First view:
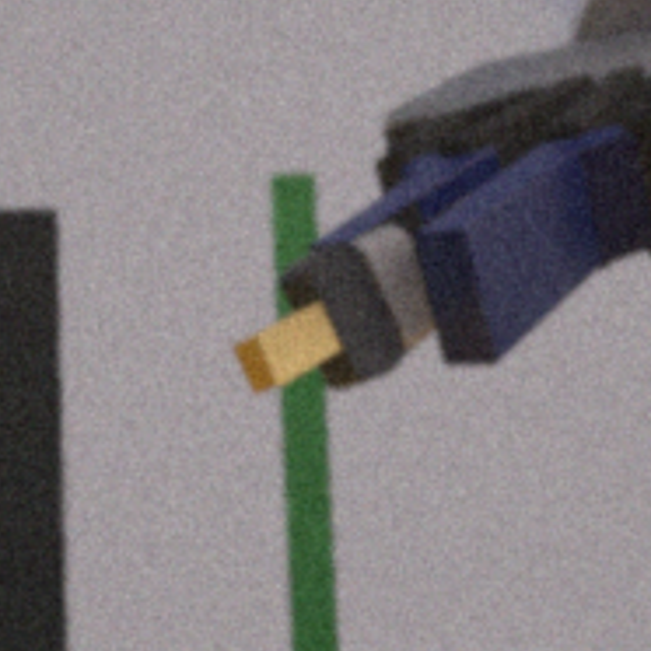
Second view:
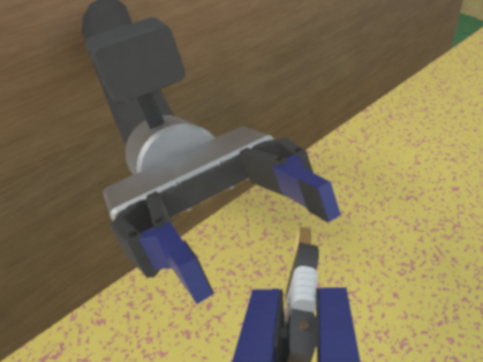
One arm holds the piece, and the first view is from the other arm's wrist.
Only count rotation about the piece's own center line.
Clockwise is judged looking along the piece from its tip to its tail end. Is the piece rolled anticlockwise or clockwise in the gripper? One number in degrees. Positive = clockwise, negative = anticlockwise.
-15
